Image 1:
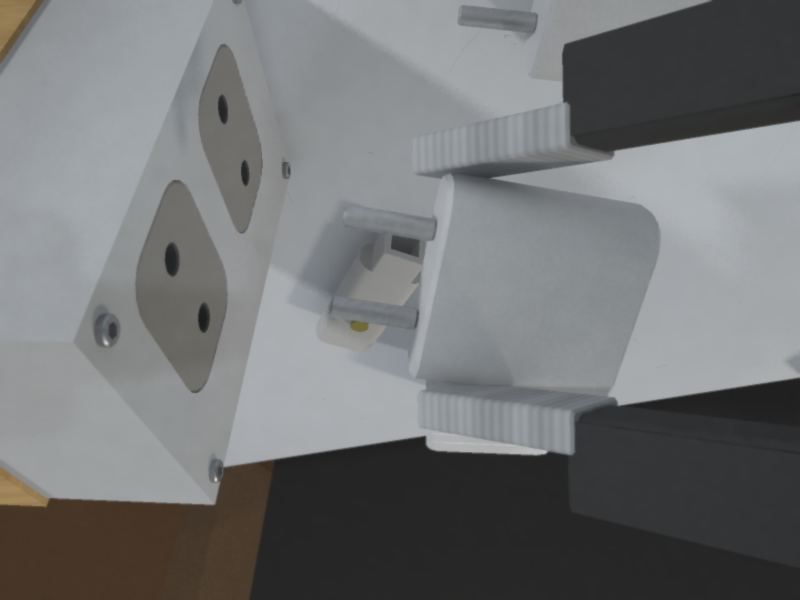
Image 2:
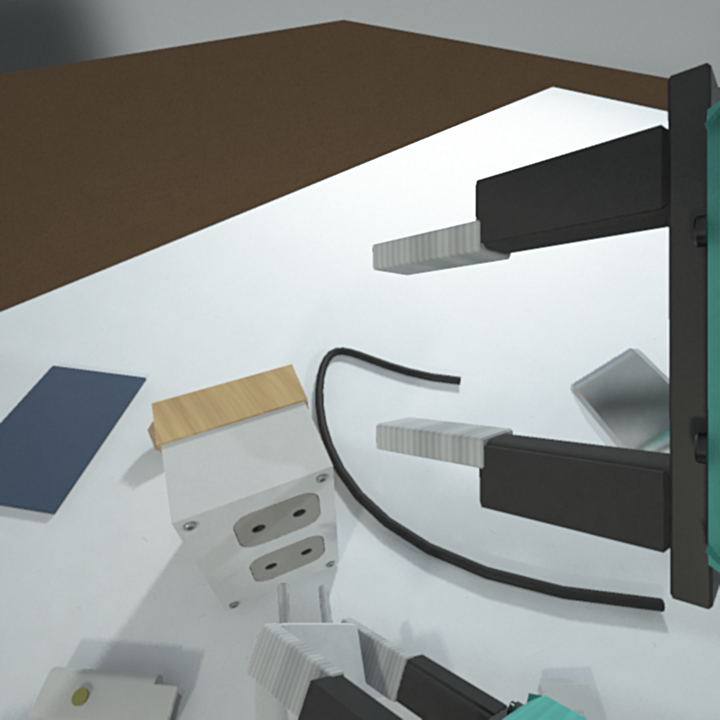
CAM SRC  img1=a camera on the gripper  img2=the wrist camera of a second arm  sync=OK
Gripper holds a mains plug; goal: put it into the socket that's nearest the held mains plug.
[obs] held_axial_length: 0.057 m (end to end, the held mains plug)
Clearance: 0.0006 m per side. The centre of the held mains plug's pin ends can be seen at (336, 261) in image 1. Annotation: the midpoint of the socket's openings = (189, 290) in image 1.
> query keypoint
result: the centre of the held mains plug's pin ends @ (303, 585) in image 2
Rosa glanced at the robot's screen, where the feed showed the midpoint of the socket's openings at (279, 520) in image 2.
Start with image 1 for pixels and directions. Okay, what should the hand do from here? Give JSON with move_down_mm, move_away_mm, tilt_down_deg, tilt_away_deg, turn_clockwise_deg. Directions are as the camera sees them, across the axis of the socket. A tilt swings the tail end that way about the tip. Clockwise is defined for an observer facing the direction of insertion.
{"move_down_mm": 5.8, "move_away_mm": -2.3, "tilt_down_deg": -8, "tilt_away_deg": -10, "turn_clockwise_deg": -31}

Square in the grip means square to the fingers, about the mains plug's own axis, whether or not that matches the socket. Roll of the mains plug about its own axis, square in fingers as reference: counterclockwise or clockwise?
counterclockwise

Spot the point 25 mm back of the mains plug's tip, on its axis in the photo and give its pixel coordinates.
(462, 281)

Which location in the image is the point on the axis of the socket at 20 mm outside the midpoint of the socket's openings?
(289, 291)

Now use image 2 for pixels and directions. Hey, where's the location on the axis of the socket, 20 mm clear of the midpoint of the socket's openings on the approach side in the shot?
(292, 562)

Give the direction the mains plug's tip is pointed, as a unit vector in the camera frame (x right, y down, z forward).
[-0.18, -0.68, 0.71]

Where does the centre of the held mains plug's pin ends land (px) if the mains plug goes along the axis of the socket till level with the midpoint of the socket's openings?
(284, 525)

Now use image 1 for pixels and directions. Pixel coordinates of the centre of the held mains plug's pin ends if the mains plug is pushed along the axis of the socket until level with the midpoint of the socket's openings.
(193, 261)

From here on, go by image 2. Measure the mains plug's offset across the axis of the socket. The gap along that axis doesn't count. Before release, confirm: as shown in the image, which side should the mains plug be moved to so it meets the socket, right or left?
Left

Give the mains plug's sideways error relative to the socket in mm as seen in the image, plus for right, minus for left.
+1.6 mm

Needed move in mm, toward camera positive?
6.0 mm
